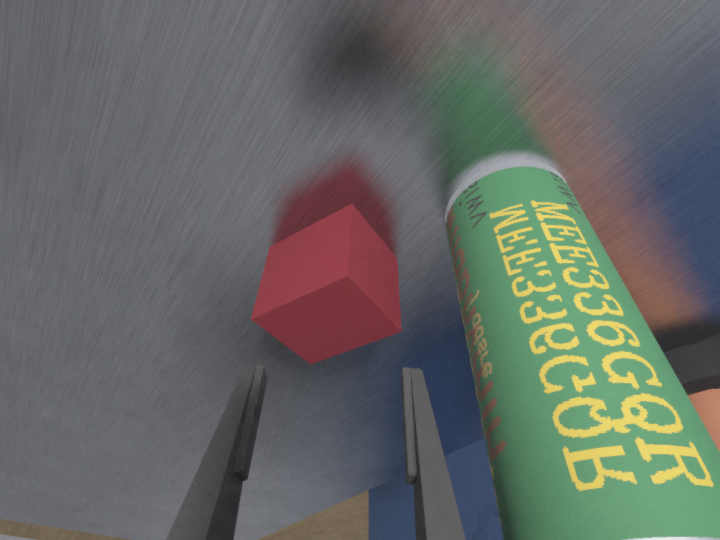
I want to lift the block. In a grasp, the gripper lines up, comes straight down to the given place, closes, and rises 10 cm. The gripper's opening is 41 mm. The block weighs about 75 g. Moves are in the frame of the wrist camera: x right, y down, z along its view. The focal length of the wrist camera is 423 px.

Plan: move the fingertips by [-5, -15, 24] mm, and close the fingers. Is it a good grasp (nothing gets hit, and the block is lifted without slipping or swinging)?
No

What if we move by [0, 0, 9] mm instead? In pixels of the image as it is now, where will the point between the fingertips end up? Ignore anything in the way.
[335, 365]

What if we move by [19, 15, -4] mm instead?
[397, 427]

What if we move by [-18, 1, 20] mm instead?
[285, 360]

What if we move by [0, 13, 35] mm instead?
[339, 384]

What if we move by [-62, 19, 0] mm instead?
[130, 435]

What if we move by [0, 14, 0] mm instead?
[333, 418]

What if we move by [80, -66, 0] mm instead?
[598, 155]

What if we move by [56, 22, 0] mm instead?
[516, 445]
